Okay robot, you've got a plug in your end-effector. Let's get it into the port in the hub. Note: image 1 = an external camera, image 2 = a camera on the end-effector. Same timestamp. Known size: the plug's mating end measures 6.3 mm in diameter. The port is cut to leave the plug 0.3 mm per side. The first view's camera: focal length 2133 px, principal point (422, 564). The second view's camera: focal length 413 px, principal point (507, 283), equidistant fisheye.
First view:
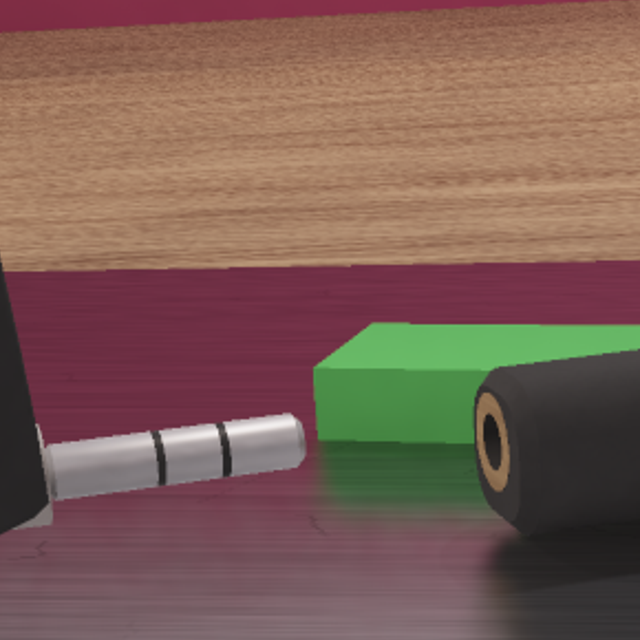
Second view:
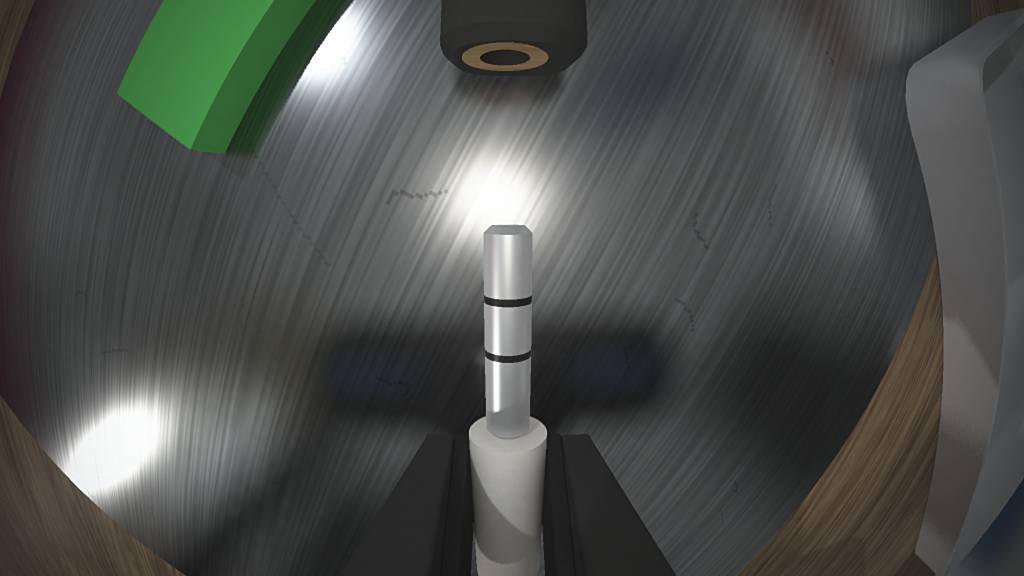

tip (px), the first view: (300, 439)
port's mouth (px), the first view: (492, 442)
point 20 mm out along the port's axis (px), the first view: (332, 464)
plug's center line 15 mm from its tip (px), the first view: (174, 456)
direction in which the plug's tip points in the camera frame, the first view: [0.95, -0.14, 0.26]
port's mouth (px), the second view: (505, 57)
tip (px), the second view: (507, 225)
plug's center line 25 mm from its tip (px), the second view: (507, 402)
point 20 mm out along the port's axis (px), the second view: (505, 197)
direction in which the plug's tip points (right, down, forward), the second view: [0.00, -0.98, -0.20]
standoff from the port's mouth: 23.6 mm
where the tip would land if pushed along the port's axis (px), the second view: (507, 49)
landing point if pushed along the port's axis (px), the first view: (492, 414)

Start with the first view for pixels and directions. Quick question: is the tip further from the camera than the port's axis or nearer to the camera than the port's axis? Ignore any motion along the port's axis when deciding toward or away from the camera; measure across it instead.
nearer

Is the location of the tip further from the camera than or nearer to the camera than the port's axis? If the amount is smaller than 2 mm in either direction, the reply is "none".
none

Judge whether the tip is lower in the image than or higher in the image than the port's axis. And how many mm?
3.3 mm higher

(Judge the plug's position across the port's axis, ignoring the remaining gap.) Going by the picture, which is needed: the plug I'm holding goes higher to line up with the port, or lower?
lower

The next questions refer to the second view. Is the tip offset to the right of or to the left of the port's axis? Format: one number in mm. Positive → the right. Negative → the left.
0.4

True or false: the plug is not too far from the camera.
True
